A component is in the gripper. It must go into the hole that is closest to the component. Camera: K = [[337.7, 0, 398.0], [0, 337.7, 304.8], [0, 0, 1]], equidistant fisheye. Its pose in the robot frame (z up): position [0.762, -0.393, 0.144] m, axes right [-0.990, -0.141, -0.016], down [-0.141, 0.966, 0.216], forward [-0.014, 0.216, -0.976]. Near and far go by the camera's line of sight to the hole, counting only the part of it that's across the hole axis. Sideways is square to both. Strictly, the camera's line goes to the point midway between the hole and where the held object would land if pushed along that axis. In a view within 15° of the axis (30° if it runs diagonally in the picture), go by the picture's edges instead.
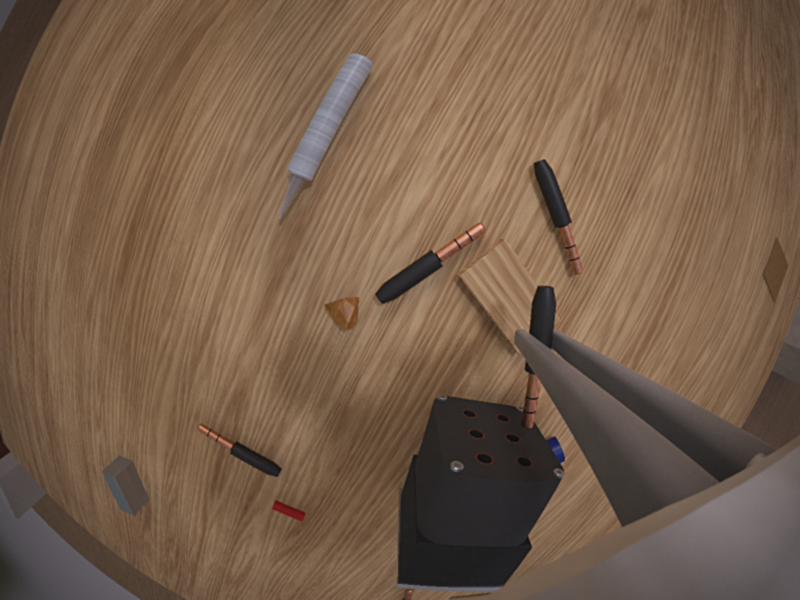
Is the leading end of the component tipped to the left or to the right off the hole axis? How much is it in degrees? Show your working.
Leading end at (526, 426)
50 mm back along its center line: (541, 327)
If it were straight, that would be at (561, 329)
The difference has a component of 19.0 px to the left
At about 2.21 px/mm, that's 19.0 / 2.21 = 8.6 mm
Its back end leans asin(8.6 / 50) = 10° that way, so its leading end points to the right
=> Right, 10°

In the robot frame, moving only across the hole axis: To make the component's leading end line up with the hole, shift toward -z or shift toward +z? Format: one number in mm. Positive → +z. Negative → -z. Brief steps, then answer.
Move to the right ≈ -4.2 mm, along [-0.87, 0.05, 0.49]
Move away from the viewer ≈ 2.2 mm, along [-0.49, 0.03, -0.87]
z: -4.2 × 0.49 + 2.2 × -0.87 = -4.0 mm
=> -4.0

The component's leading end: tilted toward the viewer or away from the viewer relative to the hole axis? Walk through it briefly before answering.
If it were straight, the component would be seen about 64° from end-on
It's seen about 58° from end-on
Its back end leans 64 - 58 = 6° toward the viewer, so its leading end points away from the viewer
=> Away

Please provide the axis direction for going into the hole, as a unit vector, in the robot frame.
[0.06, 1.00, 0.00]

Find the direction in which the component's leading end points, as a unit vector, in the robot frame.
[-0.14, 0.99, -0.01]

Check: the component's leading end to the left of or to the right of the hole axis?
Right

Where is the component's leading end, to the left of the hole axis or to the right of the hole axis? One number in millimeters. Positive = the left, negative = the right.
-4.2

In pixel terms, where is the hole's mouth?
(512, 438)

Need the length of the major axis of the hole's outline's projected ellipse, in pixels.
14 px

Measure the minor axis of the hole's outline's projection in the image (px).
7 px

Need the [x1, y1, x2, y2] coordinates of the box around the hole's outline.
[506, 434, 519, 442]

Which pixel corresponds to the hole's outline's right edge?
(519, 440)

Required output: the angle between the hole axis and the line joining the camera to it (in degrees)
61°

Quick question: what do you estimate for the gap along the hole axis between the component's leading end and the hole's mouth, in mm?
10.1 mm

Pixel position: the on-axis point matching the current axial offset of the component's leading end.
(519, 421)

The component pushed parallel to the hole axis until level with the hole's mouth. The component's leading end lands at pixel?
(519, 442)
